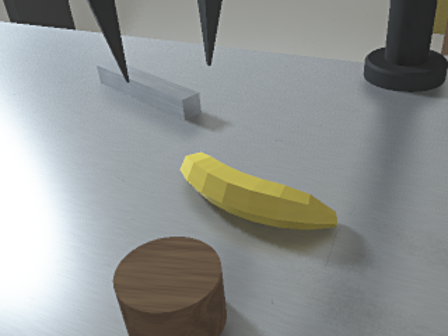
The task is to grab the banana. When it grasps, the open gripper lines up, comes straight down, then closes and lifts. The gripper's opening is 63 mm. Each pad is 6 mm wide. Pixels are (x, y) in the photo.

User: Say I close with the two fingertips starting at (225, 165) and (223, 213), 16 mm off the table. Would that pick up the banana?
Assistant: No
